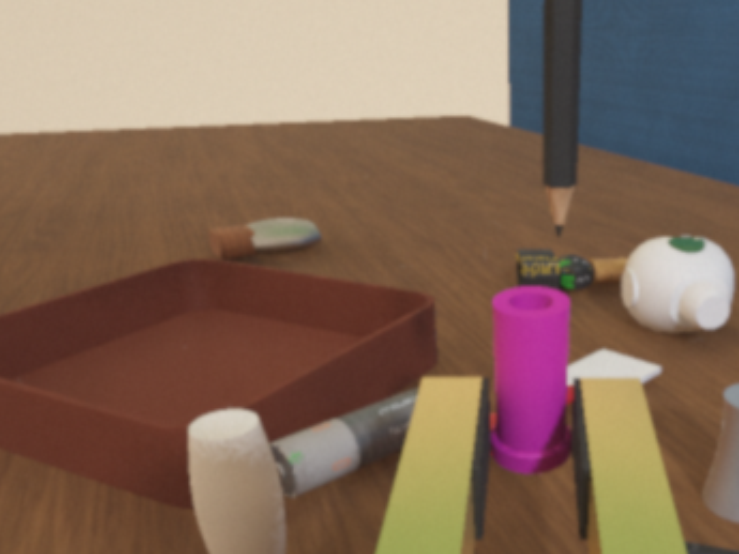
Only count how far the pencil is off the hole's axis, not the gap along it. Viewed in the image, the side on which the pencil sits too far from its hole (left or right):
Right

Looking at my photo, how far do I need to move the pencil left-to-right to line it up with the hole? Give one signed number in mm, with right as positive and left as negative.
-5.8 mm

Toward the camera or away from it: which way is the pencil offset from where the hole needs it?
Away
